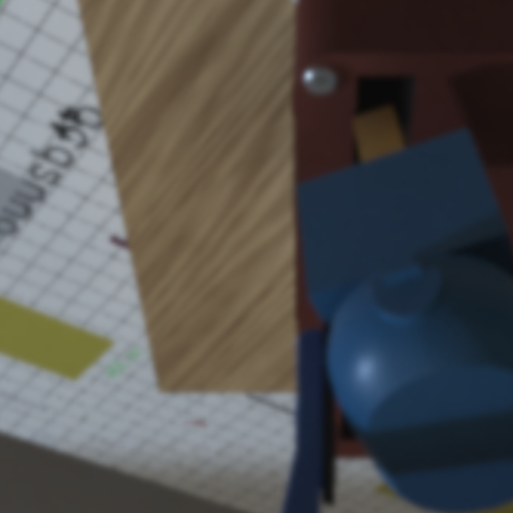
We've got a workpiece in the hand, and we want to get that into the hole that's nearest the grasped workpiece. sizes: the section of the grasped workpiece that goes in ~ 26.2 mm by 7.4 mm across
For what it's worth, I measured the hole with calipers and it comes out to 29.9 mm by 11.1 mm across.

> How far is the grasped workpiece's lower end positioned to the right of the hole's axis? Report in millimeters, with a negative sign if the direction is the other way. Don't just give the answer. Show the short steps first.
Tip at (391, 159), hole at (382, 134)
Gap along the axis ≈ 9.8 mm
Pushed straight in, it lands at (388, 124)
Its miss has a component of 7.1 px right
Scale that way ≈ 5.06 px/mm
Offset = 7.1 / 5.06 = 1.4 mm
Answer: 1.4

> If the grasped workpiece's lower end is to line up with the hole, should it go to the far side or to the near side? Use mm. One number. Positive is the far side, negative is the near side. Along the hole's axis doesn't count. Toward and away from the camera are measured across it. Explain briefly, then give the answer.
Tip at (391, 159), hole at (382, 134)
Gap along the axis ≈ 9.8 mm
Pushed straight in, it lands at (388, 124)
Its miss has a component of 8.8 px to the near side
Scale that way ≈ 3.74 px/mm
Offset = 8.8 / 3.74 = 2.4 mm
Answer: 2.4

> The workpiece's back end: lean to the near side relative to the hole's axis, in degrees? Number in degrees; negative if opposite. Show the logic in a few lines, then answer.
Tip at (391, 159)
50 mm back along its center line: (453, 396)
If it were straight, that would be at (418, 412)
The difference has a component of 10.8 px to the near side
At about 3.85 px/mm, that's 10.8 / 3.85 = 2.8 mm
Its back end leans asin(2.8 / 50) = 3° that way, so its tip points to the far side
Answer: 3

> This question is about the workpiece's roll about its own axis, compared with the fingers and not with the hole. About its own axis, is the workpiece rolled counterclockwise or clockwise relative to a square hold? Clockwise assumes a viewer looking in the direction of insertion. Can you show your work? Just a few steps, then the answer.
Across its tip, its midline runs from (374, 165) to (409, 153)
Square in the fingers, that would run from (373, 160) to (410, 158)
So it's rolled about 20° counterclockwise
Answer: counterclockwise

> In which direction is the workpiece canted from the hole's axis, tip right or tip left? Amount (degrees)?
left, 6 deg

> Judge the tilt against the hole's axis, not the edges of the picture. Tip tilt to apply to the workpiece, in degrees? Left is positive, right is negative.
-6°

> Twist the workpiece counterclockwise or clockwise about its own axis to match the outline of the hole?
clockwise

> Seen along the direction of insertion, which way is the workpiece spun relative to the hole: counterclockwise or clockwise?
It's spun counterclockwise.

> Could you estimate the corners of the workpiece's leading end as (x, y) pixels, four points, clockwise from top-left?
(353, 117), (390, 104), (427, 198), (392, 210)

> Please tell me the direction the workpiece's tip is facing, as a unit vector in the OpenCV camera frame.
[-0.10, -0.56, 0.82]

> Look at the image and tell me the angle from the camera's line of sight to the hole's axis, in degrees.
43 deg

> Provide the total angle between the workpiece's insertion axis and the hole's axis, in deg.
7 deg
